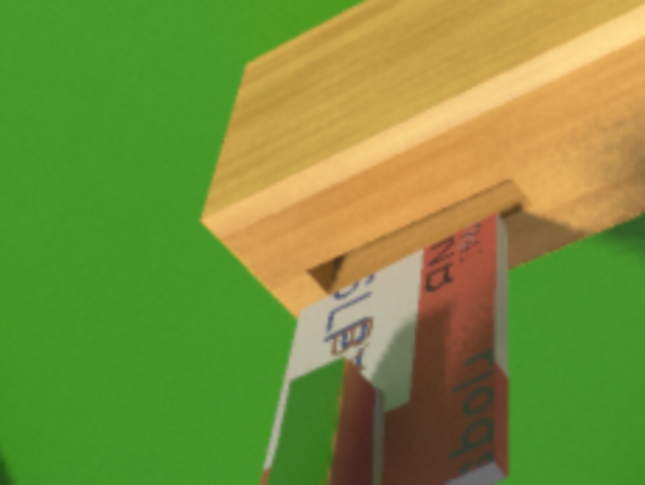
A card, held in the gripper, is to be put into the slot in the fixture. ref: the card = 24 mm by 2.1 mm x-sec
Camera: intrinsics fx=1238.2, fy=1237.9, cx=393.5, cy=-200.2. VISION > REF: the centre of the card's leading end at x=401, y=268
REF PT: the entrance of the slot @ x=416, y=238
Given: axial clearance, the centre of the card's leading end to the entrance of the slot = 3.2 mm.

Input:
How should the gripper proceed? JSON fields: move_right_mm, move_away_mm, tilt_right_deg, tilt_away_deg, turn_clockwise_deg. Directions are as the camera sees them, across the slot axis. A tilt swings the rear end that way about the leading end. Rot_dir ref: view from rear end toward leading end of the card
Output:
{"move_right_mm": 1.2, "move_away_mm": -1.1, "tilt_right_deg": 1, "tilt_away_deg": 11, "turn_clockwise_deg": -1}

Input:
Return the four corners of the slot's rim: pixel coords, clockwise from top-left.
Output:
x=305, y=270, x=510, y=177, x=534, y=205, x=329, y=295

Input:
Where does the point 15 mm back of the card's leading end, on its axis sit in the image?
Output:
x=389, y=372

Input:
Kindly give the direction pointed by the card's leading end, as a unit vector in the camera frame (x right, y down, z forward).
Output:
[0.08, -0.27, 0.96]

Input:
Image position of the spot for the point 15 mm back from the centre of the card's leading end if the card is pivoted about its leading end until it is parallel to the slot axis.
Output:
x=389, y=396

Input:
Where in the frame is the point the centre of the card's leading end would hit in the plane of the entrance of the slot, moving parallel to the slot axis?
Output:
x=404, y=245
